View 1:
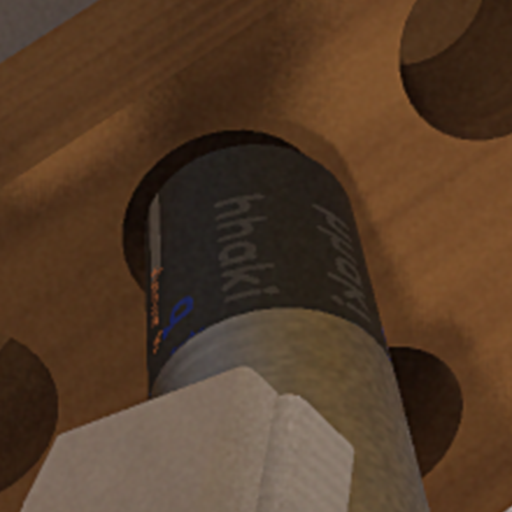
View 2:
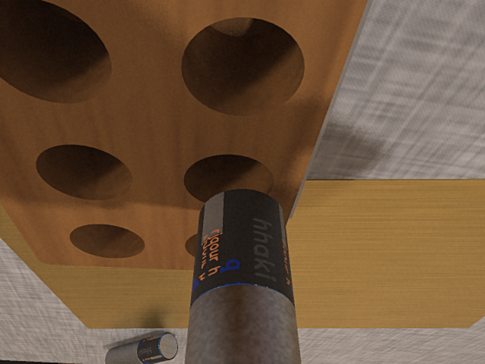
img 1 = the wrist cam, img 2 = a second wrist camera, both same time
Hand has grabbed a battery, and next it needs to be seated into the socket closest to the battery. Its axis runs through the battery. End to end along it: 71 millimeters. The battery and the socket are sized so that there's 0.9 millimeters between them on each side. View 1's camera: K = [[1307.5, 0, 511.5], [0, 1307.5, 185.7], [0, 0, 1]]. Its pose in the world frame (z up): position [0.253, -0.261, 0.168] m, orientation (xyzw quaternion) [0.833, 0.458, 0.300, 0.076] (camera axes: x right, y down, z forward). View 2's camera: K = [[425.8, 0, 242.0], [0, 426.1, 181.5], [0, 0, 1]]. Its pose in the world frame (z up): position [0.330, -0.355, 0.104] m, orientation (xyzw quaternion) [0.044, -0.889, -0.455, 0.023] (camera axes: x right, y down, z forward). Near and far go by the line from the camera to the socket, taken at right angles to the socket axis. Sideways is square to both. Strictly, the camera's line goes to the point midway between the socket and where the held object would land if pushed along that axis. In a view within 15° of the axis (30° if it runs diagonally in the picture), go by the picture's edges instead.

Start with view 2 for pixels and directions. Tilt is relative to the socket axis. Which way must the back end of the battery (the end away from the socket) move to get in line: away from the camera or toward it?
Away from the camera

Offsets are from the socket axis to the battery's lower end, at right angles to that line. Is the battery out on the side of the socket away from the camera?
Yes

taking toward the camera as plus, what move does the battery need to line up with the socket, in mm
+2.3 mm
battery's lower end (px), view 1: (251,231)
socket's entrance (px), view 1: (229,227)
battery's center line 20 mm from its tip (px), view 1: (268,356)
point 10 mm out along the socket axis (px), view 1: (254,268)
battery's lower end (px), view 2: (241,219)
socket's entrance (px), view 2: (228,183)
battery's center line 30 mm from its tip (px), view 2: (242,332)
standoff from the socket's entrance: 9.3 mm
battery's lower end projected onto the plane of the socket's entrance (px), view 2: (241,188)
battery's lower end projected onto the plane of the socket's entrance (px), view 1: (228,193)
